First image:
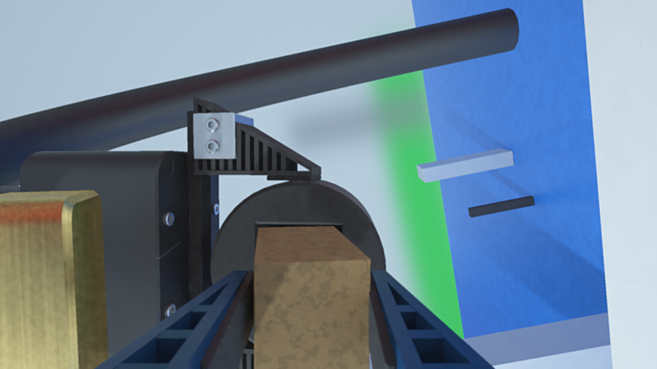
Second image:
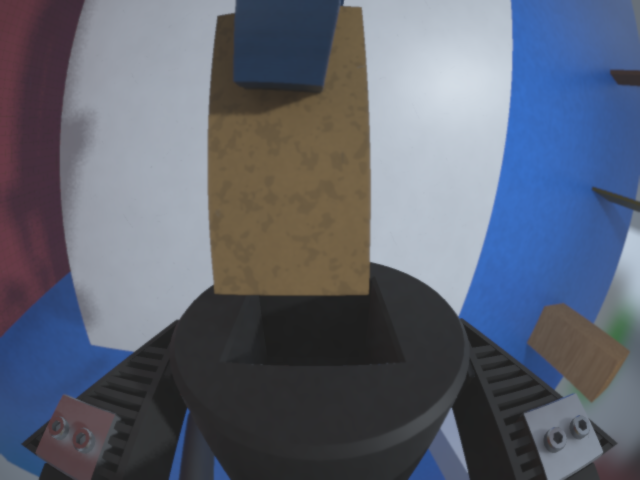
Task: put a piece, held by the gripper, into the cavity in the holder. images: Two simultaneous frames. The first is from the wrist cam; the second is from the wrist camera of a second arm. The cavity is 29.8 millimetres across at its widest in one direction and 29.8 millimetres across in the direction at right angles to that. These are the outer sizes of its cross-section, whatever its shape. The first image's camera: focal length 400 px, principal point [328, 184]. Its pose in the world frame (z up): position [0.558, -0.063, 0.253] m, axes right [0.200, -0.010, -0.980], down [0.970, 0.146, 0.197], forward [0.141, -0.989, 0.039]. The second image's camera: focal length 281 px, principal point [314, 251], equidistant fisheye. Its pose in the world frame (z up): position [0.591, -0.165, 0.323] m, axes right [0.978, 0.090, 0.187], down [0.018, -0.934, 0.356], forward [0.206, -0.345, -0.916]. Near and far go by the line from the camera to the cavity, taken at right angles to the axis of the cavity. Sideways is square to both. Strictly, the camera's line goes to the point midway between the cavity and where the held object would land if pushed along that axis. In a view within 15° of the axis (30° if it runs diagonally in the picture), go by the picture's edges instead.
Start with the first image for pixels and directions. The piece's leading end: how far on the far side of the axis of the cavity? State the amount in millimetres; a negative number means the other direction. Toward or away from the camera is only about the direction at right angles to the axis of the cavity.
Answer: -3.0
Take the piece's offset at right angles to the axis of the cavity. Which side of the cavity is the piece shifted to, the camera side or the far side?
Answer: The camera side, 3.0 mm.
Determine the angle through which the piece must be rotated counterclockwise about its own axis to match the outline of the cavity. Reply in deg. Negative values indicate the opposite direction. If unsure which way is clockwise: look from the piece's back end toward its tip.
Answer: 0
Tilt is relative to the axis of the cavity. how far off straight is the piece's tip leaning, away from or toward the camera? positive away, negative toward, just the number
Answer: +5°
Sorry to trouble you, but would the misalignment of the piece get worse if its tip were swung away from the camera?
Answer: Yes
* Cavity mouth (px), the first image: [299, 267]
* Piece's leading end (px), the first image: [296, 263]
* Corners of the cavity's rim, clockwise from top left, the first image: [256, 224], [342, 225], [342, 310], [257, 308]
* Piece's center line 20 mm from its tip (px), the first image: [301, 281]
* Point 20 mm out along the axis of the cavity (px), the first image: [291, 283]
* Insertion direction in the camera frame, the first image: [0.05, -0.04, 1.00]
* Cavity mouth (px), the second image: [313, 311]
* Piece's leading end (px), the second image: [295, 274]
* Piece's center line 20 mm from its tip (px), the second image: [293, 170]
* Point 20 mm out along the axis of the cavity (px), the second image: [311, 218]
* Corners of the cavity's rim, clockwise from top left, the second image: [256, 278], [372, 277], [400, 359], [225, 358]
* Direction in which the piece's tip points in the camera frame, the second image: [0.01, 0.98, 0.19]
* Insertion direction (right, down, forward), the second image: [0.01, 0.92, 0.38]
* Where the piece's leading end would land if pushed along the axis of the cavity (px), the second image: [297, 311]
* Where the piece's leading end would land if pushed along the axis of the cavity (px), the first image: [299, 257]
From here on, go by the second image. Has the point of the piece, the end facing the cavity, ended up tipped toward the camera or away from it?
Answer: Toward the camera
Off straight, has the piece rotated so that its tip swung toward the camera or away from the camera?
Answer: Toward the camera
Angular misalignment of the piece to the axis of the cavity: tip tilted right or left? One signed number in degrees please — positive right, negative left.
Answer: -1
